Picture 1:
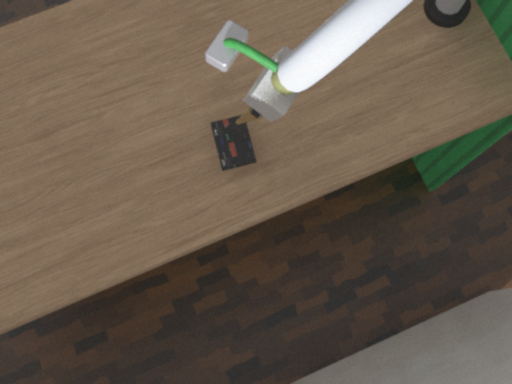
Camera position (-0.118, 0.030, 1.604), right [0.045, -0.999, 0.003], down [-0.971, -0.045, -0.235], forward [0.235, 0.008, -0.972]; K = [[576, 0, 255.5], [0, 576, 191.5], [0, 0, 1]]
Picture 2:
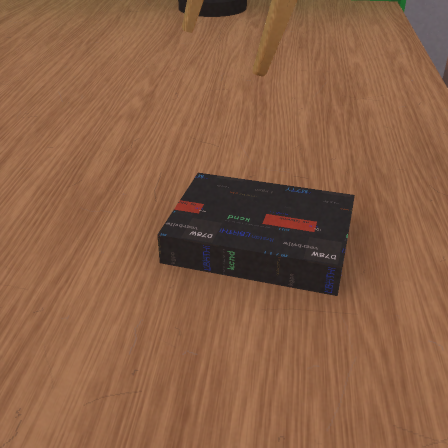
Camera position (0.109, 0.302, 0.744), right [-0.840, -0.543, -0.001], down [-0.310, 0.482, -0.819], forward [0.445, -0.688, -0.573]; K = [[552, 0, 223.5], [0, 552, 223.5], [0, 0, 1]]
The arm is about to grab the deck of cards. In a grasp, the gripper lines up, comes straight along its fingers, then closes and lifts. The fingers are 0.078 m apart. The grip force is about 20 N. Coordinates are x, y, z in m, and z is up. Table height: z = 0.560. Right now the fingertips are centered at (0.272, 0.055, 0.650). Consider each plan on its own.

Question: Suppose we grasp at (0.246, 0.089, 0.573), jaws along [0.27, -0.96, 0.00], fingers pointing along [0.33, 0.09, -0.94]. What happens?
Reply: It's held firmly, and lifts cleanly.

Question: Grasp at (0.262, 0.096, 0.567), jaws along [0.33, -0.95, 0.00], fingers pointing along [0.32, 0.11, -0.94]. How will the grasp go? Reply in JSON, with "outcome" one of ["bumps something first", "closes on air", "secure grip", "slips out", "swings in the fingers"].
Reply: {"outcome": "secure grip"}

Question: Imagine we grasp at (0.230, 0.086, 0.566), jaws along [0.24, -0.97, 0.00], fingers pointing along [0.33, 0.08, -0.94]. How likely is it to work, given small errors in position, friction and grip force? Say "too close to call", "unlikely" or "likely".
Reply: likely

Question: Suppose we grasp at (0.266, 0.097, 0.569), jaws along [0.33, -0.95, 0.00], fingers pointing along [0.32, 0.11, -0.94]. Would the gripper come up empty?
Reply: No

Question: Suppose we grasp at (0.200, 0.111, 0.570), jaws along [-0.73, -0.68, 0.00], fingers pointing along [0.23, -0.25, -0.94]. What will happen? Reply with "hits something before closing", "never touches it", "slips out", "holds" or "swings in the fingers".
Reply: slips out

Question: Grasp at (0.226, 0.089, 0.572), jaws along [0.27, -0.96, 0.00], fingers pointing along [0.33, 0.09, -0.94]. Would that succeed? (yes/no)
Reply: yes
